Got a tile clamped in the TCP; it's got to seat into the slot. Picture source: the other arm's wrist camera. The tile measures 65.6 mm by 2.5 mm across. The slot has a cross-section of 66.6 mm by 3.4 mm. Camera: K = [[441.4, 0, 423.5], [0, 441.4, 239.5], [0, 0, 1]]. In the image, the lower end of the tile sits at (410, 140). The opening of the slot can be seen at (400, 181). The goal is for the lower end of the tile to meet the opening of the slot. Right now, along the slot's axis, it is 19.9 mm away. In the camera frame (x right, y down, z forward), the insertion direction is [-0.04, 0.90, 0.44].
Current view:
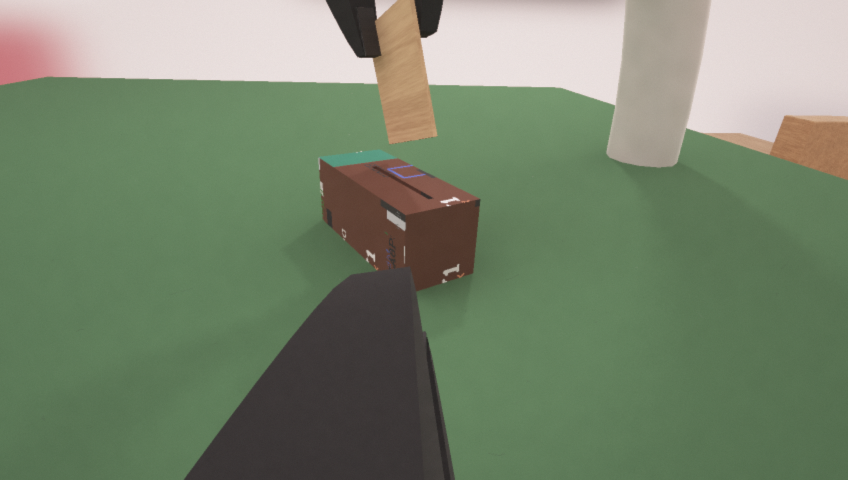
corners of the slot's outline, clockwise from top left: (371, 166), (376, 166), (434, 198), (428, 199)
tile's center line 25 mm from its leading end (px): (403, 98)
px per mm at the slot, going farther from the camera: 0.5
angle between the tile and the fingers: 0 degrees
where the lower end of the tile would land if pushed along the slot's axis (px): (410, 172)
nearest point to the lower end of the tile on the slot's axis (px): (400, 147)
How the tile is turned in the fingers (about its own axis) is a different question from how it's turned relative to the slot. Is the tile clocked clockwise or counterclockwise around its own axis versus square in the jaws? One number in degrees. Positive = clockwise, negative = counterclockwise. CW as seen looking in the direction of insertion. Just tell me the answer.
+20
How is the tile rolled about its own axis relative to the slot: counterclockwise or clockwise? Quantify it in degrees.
6 degrees clockwise
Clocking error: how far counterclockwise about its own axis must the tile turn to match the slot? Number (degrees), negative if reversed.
+6
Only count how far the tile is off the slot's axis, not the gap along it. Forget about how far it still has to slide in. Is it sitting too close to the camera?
No
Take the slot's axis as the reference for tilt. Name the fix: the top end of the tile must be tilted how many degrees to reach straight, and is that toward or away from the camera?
13 degrees toward the camera
